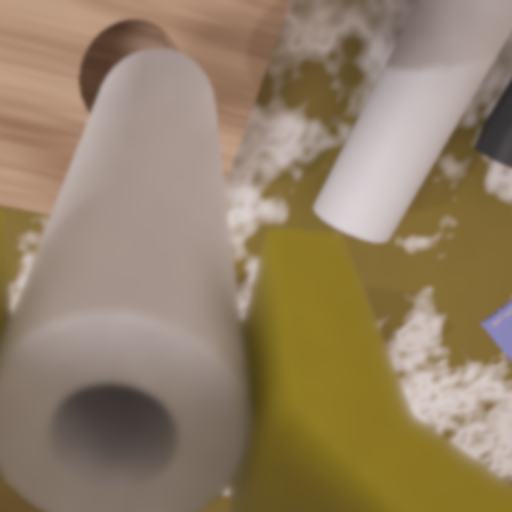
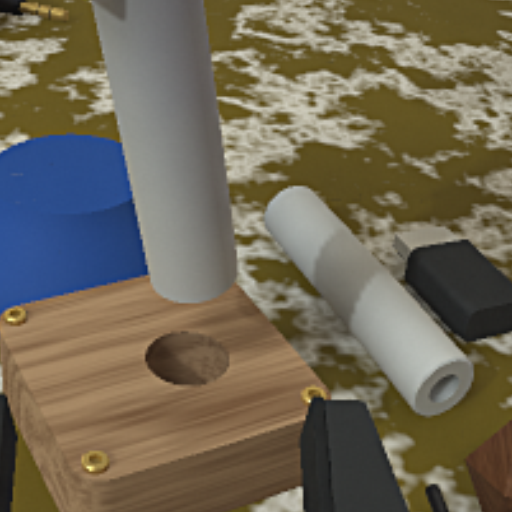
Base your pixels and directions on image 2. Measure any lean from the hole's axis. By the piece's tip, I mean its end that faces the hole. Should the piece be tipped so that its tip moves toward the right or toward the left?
Its tip should move toward the left.

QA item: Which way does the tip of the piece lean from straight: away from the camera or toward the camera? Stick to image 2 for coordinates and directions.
The tip leans 8° away from the camera.

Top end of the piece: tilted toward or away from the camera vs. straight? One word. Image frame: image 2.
toward

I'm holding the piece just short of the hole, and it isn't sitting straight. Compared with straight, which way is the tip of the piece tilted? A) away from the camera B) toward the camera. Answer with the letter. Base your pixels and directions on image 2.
A
